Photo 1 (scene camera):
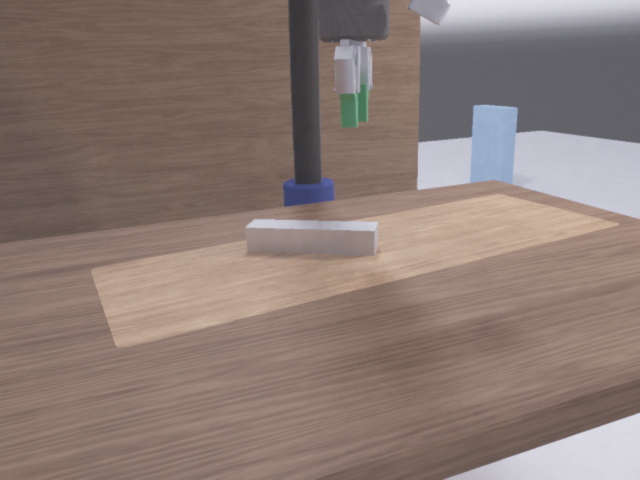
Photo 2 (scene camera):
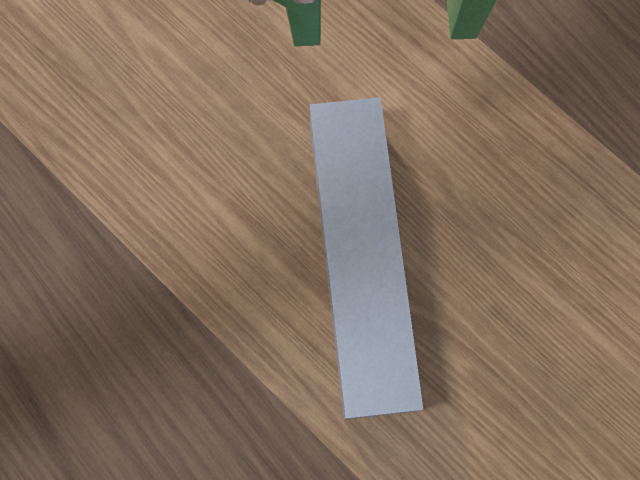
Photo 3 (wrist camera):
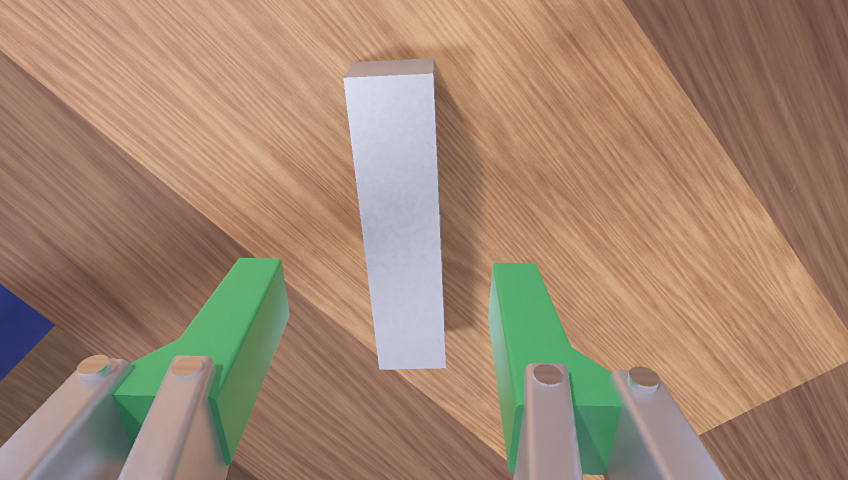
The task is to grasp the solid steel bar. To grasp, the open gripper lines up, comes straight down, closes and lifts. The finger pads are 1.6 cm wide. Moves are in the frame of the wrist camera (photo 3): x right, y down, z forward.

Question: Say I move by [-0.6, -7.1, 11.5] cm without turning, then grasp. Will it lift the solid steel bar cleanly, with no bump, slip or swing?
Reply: No

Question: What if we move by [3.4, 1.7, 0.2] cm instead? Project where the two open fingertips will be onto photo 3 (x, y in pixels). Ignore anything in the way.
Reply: [432, 360] and [634, 365]

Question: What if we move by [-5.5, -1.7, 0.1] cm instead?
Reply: [49, 212] and [250, 216]

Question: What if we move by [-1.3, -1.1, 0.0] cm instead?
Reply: [227, 241] and [431, 244]

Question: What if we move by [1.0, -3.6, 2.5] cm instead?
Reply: [346, 149] and [517, 152]

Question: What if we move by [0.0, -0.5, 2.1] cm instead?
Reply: [305, 261] and [480, 265]

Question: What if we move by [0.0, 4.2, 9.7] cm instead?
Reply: [346, 370] and [461, 373]

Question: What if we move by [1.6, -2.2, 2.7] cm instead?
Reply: [367, 202] and [534, 205]

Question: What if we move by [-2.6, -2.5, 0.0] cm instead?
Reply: [171, 178] and [374, 181]
